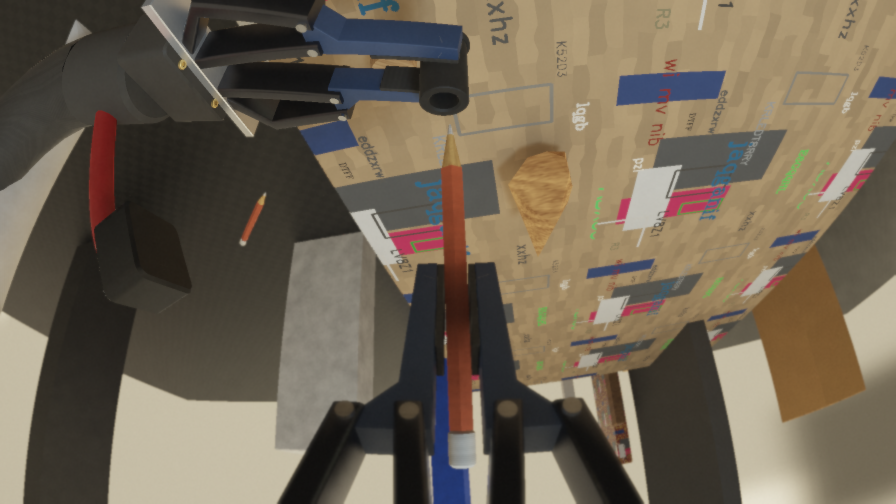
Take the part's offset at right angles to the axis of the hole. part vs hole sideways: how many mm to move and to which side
2 mm, left
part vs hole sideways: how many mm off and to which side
2 mm, right
